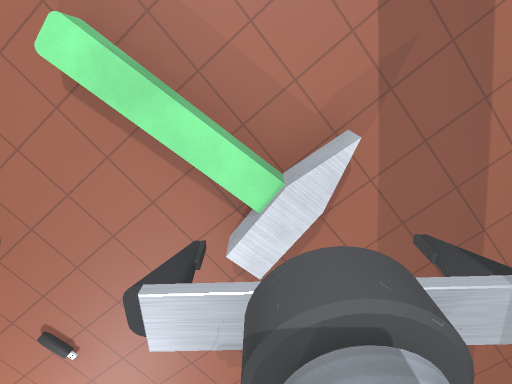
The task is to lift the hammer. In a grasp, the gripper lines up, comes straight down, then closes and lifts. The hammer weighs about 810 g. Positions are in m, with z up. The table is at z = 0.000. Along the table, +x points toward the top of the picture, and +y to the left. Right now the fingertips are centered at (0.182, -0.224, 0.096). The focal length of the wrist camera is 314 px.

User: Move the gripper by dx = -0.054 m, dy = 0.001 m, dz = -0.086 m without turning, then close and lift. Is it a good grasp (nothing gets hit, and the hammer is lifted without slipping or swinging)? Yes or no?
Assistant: No

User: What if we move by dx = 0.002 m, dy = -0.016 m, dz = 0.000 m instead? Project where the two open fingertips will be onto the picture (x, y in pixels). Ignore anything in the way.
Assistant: (238, 240) and (447, 234)

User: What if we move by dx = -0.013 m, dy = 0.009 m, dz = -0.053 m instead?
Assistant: (206, 220) and (357, 216)

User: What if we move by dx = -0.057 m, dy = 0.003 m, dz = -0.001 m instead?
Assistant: (206, 335) and (388, 331)

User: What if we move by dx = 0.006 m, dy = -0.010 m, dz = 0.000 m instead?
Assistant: (226, 233) and (436, 227)

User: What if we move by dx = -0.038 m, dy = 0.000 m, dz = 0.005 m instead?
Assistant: (208, 315) and (404, 311)

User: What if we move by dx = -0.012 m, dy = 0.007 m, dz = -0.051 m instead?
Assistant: (209, 221) and (362, 216)
